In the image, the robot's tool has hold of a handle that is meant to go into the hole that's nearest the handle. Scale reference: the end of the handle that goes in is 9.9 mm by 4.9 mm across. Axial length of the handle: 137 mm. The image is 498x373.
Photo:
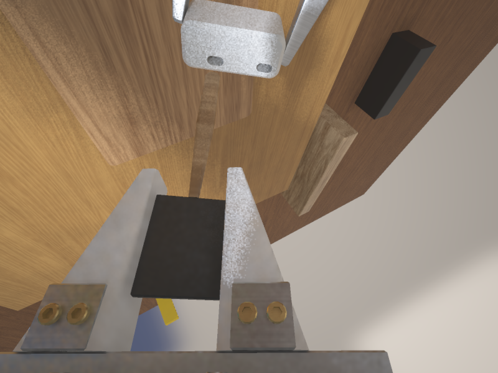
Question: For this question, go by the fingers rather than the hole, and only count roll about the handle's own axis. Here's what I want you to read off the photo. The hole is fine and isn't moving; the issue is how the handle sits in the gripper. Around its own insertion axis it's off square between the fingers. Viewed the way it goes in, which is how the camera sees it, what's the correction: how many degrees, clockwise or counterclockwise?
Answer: 9.8 degrees counterclockwise
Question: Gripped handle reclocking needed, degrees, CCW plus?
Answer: +9.8°
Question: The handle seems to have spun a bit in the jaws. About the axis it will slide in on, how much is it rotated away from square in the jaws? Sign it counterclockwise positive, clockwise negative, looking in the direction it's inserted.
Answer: -9.8°
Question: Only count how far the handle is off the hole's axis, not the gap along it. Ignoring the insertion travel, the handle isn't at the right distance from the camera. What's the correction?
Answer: Bring it closer to the camera.
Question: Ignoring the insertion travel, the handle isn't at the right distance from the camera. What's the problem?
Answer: It's too far from the camera.
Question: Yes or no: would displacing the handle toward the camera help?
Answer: Yes
